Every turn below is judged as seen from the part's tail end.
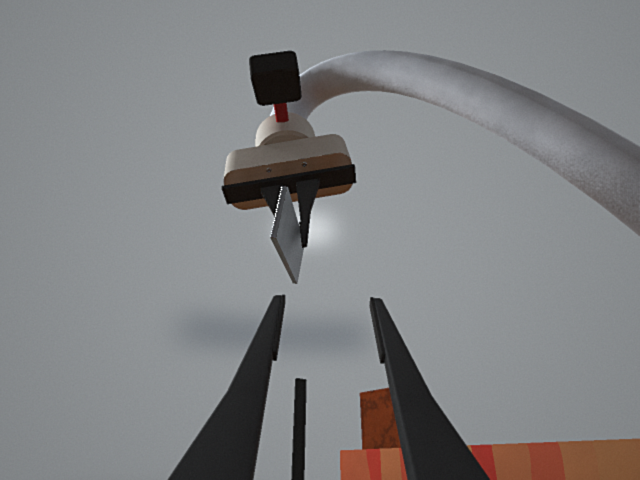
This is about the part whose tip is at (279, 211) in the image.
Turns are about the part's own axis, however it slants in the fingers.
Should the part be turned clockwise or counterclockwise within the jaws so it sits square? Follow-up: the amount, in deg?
18° clockwise
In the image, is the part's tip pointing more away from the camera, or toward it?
toward
